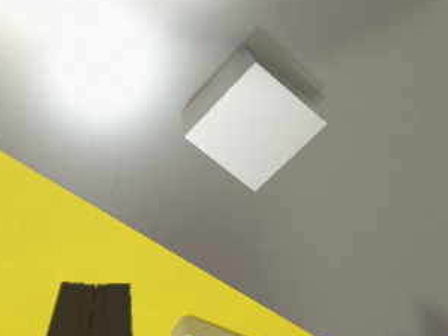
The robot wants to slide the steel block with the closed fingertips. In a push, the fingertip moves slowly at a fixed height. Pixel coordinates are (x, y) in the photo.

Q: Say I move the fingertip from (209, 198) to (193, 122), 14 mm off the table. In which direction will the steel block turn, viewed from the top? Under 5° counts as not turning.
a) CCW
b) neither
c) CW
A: c
